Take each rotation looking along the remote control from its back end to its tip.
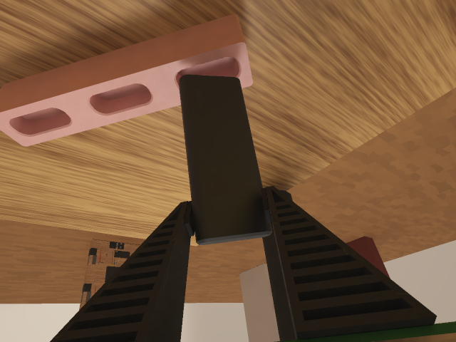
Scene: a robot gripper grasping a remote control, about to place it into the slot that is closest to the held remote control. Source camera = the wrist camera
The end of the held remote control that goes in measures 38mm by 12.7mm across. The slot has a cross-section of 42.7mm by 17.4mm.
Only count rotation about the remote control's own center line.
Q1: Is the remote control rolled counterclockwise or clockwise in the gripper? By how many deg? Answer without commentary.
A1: 24 deg clockwise
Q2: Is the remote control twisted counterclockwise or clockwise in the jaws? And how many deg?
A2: 24 deg clockwise
